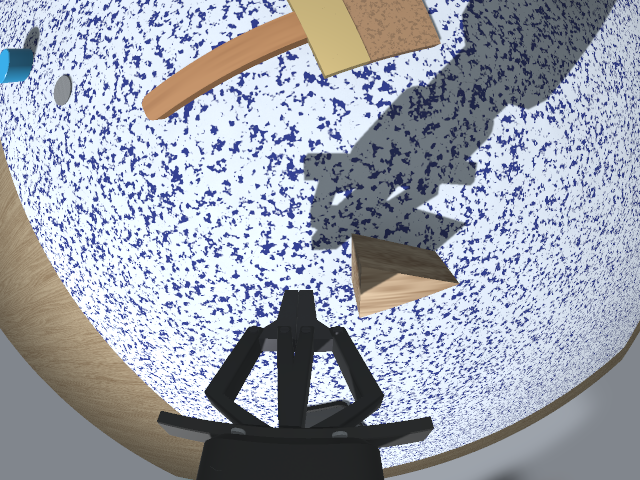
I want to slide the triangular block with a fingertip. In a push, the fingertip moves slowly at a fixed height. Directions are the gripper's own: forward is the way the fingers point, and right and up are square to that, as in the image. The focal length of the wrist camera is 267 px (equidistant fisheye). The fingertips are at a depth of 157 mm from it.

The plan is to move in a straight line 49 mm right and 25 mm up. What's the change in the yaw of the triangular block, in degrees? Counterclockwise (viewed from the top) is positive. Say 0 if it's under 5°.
-33

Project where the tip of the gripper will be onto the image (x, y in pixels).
(385, 259)

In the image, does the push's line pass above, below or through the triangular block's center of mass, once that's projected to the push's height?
Above it

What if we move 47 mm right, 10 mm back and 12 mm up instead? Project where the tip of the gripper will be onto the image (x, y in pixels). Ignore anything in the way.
(382, 288)
